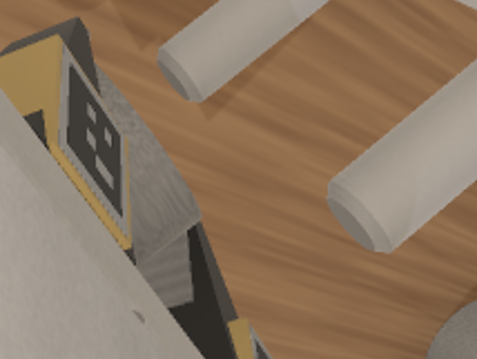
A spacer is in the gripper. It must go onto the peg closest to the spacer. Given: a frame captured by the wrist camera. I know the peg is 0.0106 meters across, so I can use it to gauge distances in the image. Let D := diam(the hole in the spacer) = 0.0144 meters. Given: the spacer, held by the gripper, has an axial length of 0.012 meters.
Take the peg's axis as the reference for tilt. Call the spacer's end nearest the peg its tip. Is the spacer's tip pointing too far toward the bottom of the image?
Yes

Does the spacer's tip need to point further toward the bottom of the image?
No

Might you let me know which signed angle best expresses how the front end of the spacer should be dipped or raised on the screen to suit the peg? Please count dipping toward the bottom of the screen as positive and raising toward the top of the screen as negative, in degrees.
-1.5°

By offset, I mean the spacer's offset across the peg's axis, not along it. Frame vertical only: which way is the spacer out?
Toward the bottom

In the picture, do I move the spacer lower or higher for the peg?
Move it higher in the picture.
